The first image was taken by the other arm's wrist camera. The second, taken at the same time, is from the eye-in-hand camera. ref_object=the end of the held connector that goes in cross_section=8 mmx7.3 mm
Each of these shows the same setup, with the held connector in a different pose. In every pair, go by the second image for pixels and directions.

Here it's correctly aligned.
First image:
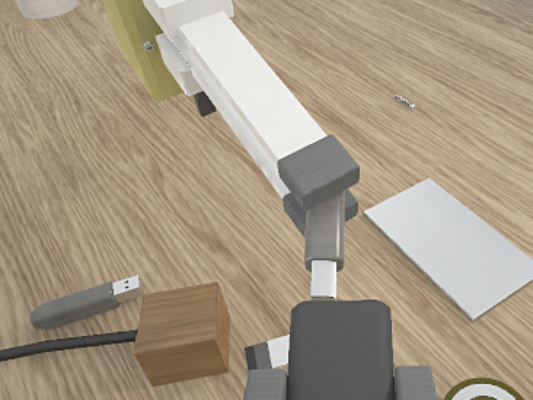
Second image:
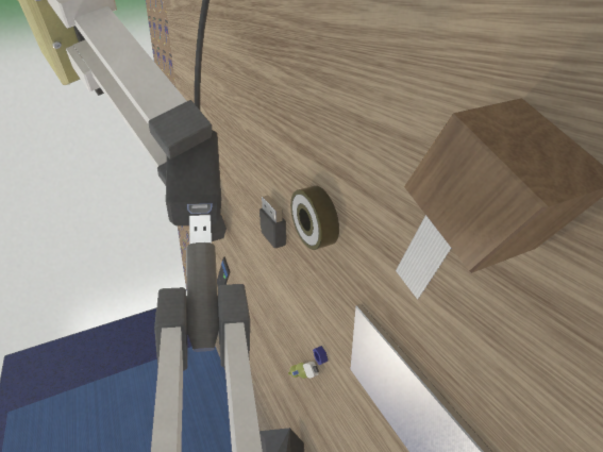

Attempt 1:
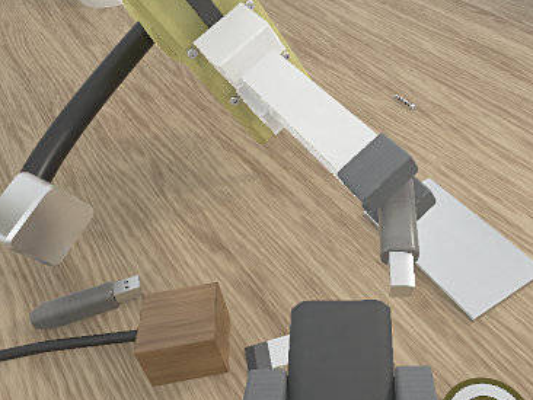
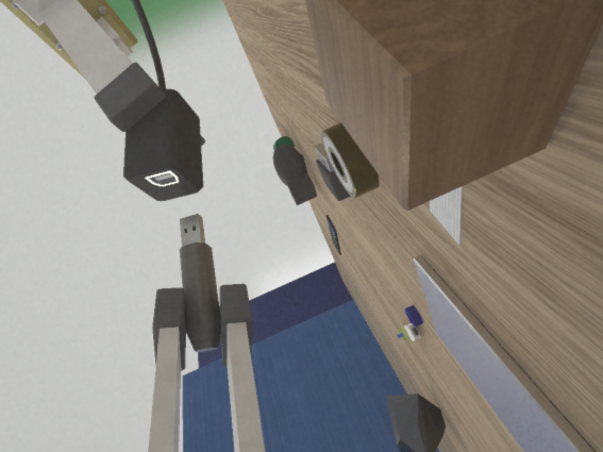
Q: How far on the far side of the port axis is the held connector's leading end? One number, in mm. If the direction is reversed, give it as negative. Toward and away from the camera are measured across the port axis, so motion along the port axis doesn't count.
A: 21
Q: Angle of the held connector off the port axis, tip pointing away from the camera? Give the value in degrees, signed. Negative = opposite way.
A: 1

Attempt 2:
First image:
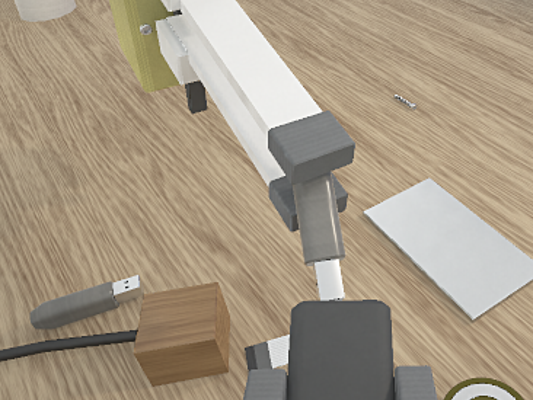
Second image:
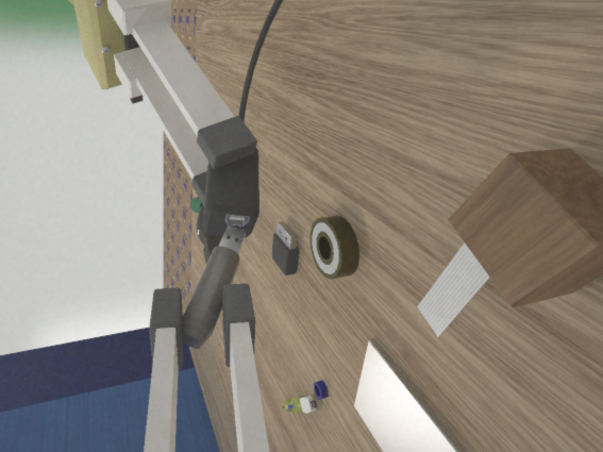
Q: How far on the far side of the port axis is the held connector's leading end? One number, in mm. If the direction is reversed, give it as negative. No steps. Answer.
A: 2
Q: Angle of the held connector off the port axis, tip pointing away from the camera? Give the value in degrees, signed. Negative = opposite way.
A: 13

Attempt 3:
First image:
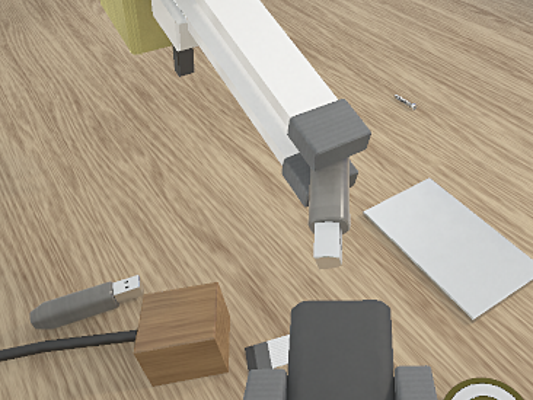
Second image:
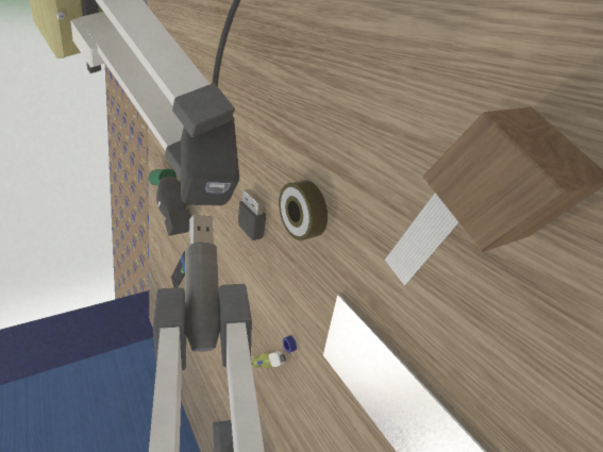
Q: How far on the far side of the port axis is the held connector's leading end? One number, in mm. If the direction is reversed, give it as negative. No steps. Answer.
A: 0
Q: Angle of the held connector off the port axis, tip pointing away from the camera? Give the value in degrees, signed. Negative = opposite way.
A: 0

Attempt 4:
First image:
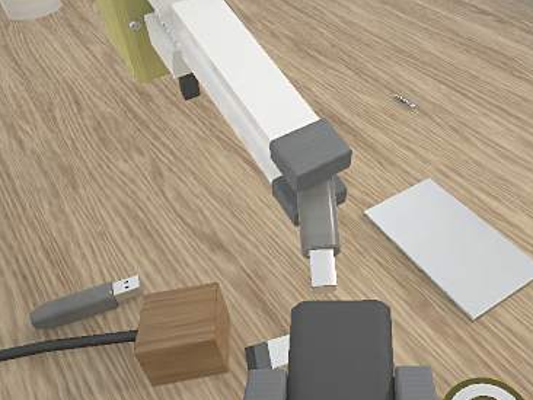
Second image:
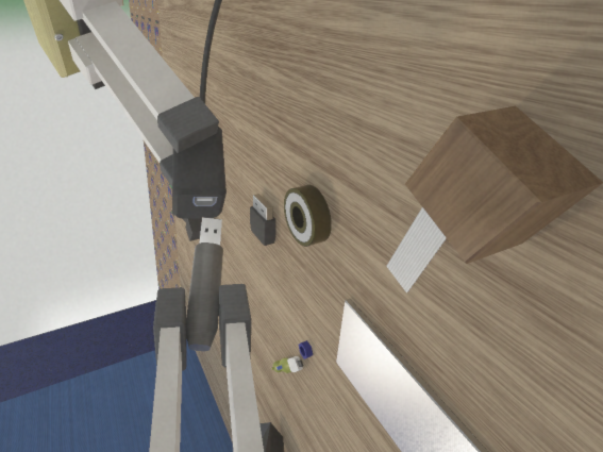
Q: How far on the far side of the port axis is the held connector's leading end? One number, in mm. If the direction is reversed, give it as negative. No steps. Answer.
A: 0
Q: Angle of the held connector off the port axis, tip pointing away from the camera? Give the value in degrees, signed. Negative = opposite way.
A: 7
